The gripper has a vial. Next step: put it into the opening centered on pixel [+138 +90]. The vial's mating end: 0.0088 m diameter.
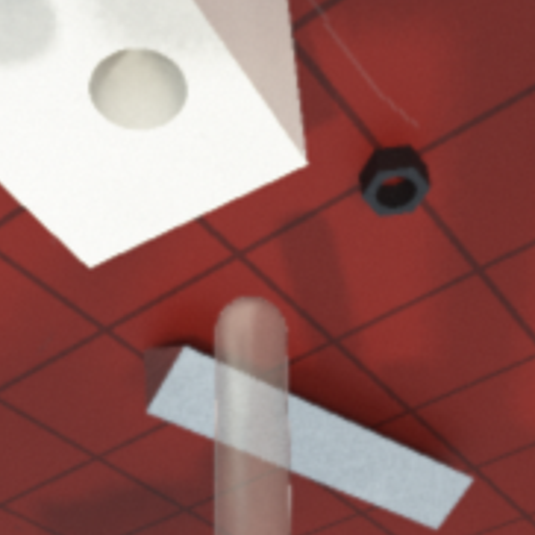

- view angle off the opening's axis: 41°
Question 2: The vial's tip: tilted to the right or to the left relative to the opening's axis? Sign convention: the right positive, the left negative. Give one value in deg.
4
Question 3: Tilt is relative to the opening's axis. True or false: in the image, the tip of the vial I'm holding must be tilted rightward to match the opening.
False
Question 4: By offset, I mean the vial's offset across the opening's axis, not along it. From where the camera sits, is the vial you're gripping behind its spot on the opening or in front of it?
Behind
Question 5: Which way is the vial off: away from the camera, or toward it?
away
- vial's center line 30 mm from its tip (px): [252, 519]
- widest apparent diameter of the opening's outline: 100 px
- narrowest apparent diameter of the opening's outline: 82 px
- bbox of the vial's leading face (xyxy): [235, 294, 267, 314]
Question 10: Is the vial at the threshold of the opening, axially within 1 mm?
no
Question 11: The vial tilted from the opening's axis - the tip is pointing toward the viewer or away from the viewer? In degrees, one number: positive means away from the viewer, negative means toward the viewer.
-2
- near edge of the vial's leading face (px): [250, 294]
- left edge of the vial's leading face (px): [234, 304]
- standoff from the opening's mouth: 9.6 mm
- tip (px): [251, 304]
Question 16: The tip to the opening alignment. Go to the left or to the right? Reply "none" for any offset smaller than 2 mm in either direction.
left
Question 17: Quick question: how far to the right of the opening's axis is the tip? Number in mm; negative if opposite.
11.3
